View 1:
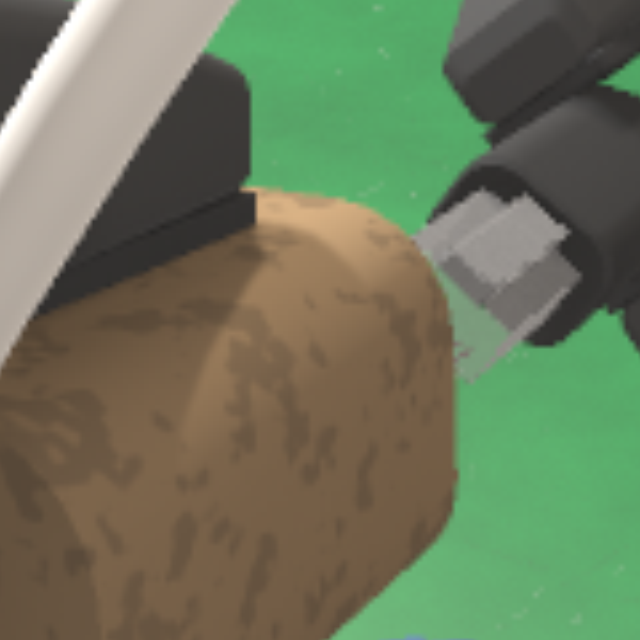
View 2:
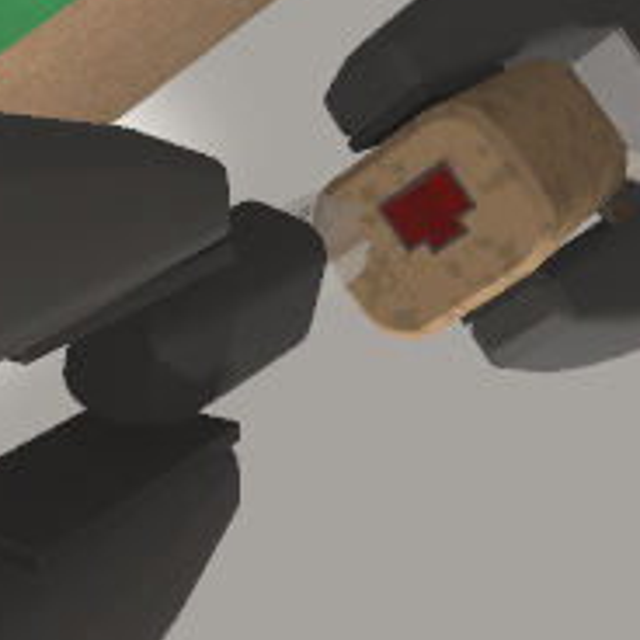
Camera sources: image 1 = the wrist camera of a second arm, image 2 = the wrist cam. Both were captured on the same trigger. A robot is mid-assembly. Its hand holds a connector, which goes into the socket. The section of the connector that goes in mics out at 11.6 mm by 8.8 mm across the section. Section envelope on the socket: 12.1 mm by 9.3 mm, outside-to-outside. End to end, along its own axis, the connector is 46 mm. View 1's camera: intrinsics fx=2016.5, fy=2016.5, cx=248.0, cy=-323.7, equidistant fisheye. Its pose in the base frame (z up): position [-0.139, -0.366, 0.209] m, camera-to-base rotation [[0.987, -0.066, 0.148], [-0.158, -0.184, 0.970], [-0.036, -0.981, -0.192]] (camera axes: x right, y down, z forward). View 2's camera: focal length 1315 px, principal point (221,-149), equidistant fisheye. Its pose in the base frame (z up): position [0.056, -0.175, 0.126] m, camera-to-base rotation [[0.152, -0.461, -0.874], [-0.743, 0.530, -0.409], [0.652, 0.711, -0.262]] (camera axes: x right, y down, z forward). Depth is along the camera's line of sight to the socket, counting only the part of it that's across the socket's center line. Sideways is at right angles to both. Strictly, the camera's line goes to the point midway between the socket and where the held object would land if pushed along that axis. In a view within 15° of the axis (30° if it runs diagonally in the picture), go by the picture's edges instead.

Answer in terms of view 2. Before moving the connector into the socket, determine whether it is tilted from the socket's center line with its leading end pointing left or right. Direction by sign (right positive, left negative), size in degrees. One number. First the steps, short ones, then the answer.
Leading end at (329,239)
30 mm back along its center line: (199,313)
If it were straight, that would be at (199,313)
The difference has a component of 0.0 px left
At about 8.07 px/mm, that's 0.0 / 8.07 = 0.0 mm
Its rear end leans asin(0.0 / 30) = 0° that way
=> 0
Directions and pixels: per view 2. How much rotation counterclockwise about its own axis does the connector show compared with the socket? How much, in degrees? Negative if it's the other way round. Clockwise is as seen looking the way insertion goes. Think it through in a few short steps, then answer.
Across its leading end, its midline runs from (299,226) to (360,251)
Matched to the socket, that would run from (310,210) to (349,267)
So it's rolled about 37° counterclockwise
=> 37
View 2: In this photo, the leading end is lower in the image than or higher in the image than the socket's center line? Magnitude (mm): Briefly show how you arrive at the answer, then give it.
Leading end at (329,239), socket at (426,207)
Gap along the axis ≈ 26.1 mm
Pushed straight in, it lands at (413,189)
Its miss has a component of 15.9 px up in the image
Scale that way ≈ 6.66 px/mm
Offset = 15.9 / 6.66 = 2.4 mm
=> 2.4 mm higher
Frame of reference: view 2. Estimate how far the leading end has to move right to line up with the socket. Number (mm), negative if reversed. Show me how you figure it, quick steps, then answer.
Leading end at (329,239), socket at (426,207)
Gap along the axis ≈ 26.1 mm
Pushed straight in, it lands at (413,189)
Its miss has a component of 13.1 px left
Scale that way ≈ 6.46 px/mm
Offset = 13.1 / 6.46 = 2.0 mm
=> 2.0
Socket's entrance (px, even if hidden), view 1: (269,394)
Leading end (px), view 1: (437,312)
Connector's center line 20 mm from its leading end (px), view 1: (537,236)
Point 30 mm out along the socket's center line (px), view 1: (458,261)
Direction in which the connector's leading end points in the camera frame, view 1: [-0.53, 0.07, -0.85]
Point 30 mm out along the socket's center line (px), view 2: (329,268)
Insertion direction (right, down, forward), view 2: [0.53, -0.02, 0.85]
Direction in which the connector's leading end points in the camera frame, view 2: [0.53, -0.02, 0.85]
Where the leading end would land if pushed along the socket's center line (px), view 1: (271,434)
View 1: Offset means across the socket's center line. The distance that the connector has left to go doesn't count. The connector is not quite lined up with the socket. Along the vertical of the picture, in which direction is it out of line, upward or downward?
Downward
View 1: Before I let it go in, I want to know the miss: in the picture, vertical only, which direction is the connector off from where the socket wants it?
Down
